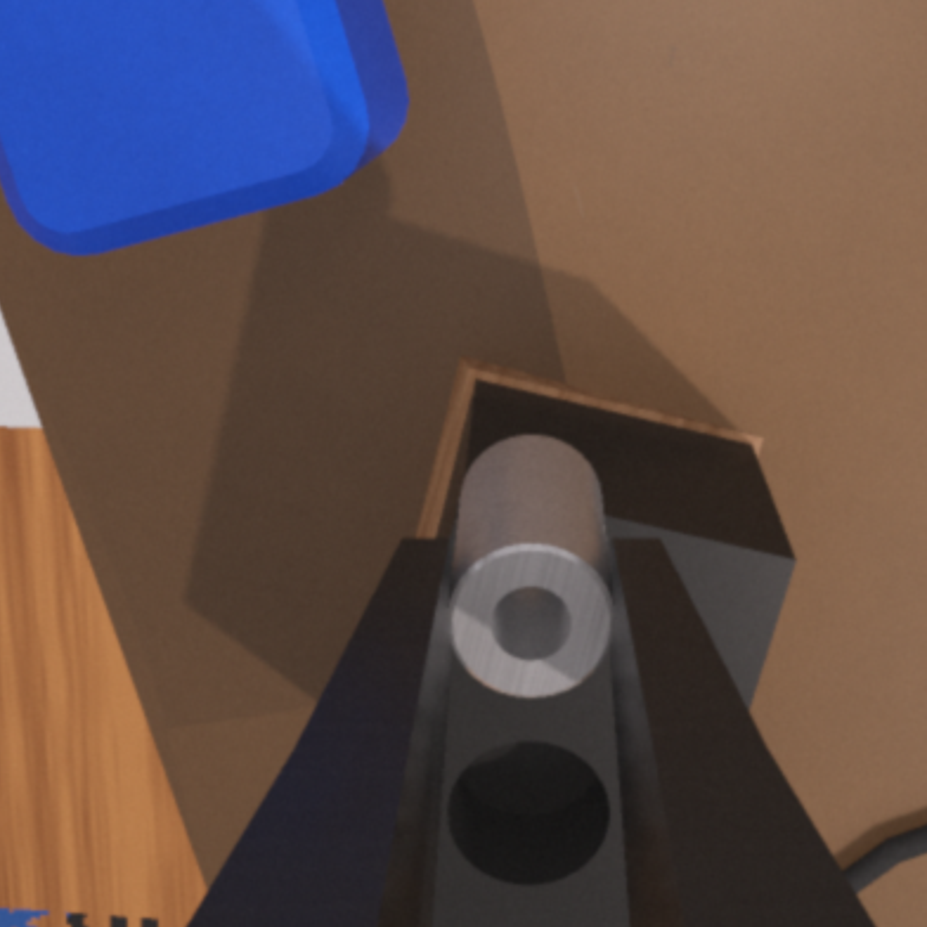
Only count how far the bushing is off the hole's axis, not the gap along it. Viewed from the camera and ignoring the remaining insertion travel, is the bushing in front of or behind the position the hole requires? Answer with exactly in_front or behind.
in_front
